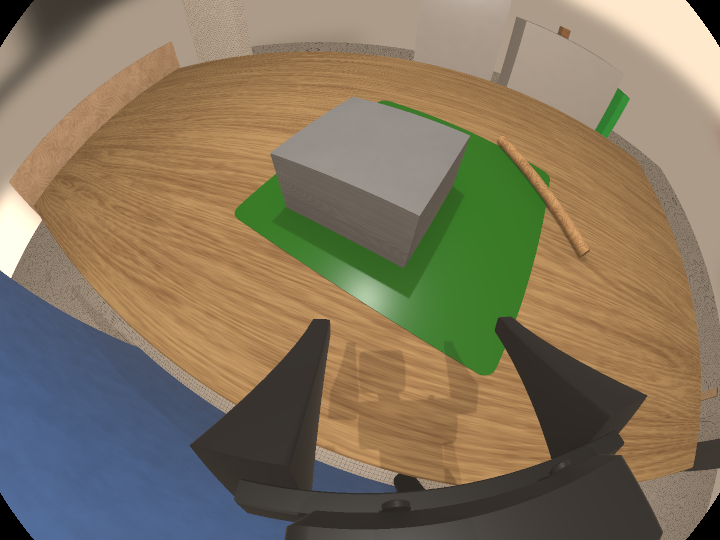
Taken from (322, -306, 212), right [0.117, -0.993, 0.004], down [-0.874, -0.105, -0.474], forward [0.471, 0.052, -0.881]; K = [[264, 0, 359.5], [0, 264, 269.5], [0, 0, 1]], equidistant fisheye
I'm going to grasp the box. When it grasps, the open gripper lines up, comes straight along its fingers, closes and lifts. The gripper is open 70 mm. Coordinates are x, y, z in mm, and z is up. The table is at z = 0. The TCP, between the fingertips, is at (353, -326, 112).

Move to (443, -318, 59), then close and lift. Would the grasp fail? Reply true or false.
true
